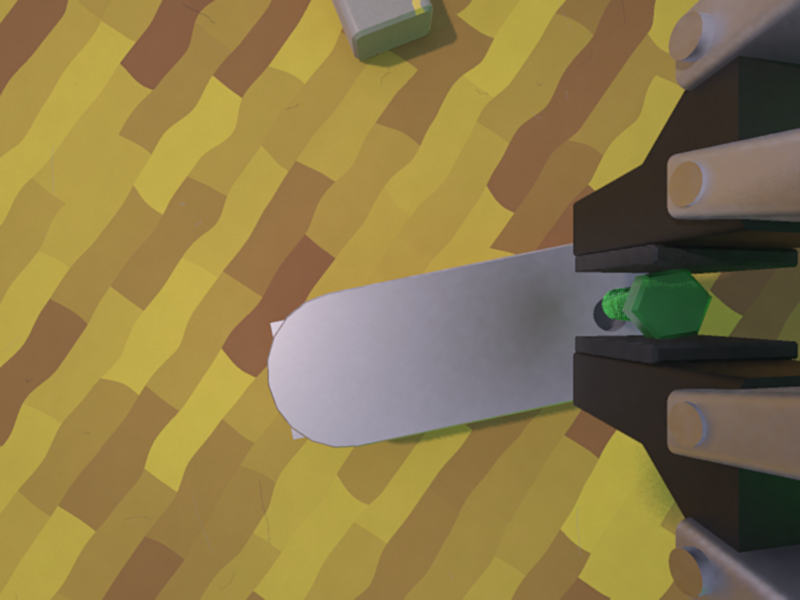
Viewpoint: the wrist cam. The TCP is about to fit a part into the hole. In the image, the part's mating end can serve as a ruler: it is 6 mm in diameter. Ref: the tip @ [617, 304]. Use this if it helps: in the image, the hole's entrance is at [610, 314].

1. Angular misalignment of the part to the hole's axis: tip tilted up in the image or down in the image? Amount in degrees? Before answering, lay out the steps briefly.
Tip at [617, 304]
20 mm back along its center line: [656, 304]
If it were straight, that would be at [675, 298]
The difference has a component of 4.0 px down in the image
At about 6.71 px/mm, that's 4.0 / 6.71 = 0.6 mm
Its tail end leans asin(0.6 / 20) = 2° that way, so its tip points up in the image
Final answer: up, 2 deg
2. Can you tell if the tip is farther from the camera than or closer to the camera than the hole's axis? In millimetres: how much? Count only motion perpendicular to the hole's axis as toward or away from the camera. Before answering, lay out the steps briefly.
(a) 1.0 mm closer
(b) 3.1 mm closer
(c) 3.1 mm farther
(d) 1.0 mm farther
Tip at [617, 304], hole at [610, 314]
Gap along the axis ≈ 11.2 mm
Pushed straight in, it lands at [594, 306]
Its miss has a component of 14.9 px closer to the camera
Scale that way ≈ 4.75 px/mm
Offset = 14.9 / 4.75 = 3.1 mm
Final answer: b
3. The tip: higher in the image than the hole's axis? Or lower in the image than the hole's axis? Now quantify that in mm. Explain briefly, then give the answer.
Tip at [617, 304], hole at [610, 314]
Gap along the axis ≈ 11.2 mm
Pushed straight in, it lands at [594, 306]
Its miss has a component of 9.1 px up in the image
Scale that way ≈ 4.79 px/mm
Offset = 9.1 / 4.79 = 1.9 mm
Final answer: higher, 1.9 mm
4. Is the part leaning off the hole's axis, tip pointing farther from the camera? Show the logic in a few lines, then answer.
If it were straight, the part would be seen about 24° from end-on
It's seen about 15° from end-on
Its tail end leans 24 - 15 = 9° closer to the camera, so its tip points farther from the camera
Final answer: yes
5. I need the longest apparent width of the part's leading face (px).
32 px
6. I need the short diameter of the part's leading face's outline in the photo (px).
31 px
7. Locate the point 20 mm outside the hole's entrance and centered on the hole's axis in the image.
[659, 311]
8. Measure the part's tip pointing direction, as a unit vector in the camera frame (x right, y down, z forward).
[0.13, 0.00, 0.99]
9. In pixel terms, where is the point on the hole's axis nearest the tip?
[635, 313]
